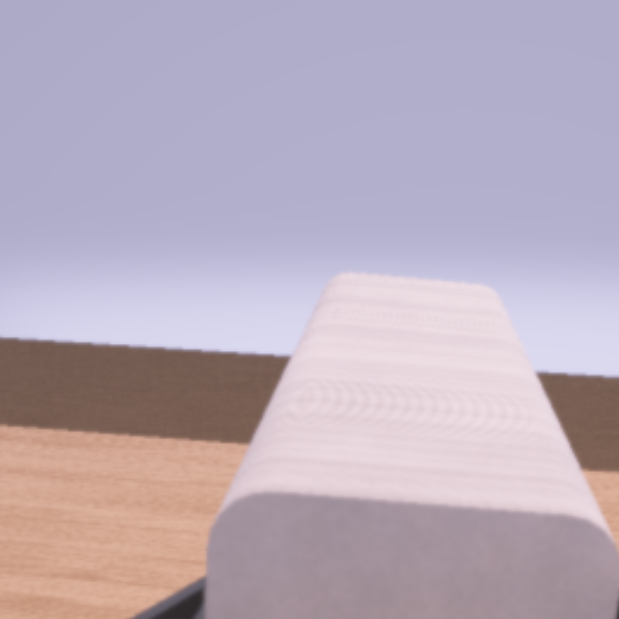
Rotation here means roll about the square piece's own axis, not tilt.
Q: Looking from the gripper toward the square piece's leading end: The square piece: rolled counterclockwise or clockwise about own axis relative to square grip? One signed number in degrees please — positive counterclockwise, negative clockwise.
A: -4.4
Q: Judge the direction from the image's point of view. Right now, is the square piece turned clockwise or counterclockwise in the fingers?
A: clockwise
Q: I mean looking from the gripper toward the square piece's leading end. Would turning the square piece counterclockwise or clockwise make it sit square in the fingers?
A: counterclockwise
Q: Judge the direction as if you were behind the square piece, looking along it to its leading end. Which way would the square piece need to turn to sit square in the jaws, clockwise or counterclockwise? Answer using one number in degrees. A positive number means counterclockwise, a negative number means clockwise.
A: 4.4
